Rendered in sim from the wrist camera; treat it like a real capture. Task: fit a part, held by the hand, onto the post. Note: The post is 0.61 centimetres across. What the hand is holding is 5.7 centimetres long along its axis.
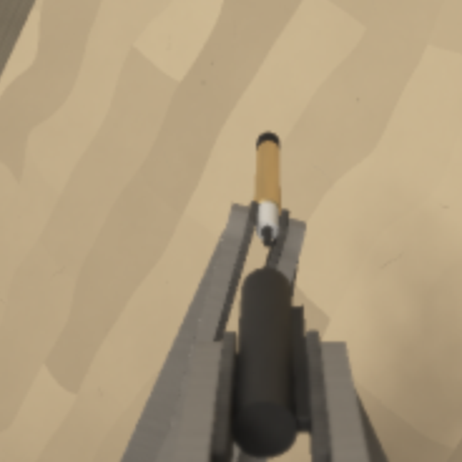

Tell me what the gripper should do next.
It's lined up and straight, so slide it straight on.
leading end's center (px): (266, 290)
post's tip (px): (266, 244)
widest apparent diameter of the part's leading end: 50 px
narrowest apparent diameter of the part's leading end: 46 px
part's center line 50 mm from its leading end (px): (264, 409)
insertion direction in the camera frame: [0.02, -0.39, 0.92]
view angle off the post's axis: 21°
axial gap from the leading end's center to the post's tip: 26.8 mm
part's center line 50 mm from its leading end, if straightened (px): (264, 408)
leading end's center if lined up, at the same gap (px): (266, 288)
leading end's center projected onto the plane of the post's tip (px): (266, 245)
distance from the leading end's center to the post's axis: 0.4 mm
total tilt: 0°
